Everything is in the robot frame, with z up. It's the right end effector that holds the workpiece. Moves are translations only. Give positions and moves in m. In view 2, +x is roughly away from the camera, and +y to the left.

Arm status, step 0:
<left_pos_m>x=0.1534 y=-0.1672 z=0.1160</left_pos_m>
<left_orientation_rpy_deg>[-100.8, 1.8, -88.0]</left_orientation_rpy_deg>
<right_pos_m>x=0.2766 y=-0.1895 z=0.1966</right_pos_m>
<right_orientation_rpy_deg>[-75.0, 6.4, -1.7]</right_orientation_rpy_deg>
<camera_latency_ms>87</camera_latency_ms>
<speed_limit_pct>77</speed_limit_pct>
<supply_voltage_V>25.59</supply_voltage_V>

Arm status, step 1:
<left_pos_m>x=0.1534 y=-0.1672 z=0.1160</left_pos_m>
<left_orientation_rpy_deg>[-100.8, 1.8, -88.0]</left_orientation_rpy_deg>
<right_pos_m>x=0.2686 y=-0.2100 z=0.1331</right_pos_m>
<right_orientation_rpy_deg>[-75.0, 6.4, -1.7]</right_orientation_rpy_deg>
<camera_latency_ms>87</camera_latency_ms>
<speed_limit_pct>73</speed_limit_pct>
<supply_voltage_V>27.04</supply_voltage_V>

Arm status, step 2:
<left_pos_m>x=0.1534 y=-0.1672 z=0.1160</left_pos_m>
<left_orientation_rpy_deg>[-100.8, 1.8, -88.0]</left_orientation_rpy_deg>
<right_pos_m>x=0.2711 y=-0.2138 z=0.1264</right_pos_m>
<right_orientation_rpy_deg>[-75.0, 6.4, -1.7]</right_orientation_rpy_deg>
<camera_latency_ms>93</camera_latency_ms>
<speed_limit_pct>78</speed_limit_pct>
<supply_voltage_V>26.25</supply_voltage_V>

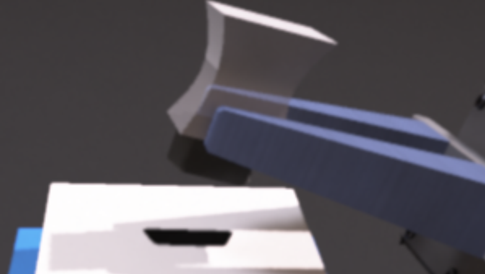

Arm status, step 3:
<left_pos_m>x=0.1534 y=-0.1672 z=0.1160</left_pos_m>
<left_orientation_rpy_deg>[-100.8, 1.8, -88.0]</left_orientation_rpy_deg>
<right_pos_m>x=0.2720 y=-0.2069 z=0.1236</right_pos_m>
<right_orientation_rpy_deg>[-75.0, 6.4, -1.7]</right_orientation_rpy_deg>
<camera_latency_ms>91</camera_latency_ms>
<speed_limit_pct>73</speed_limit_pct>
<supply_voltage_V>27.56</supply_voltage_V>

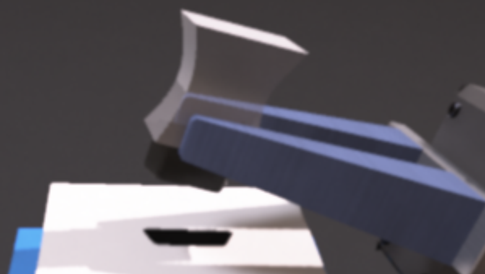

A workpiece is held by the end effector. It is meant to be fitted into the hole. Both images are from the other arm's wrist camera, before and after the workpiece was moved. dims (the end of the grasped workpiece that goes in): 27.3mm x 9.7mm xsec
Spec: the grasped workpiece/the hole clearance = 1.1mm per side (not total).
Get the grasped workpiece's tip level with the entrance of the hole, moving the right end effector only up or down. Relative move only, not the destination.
x=0.0000 y=0.0000 z=-0.0202
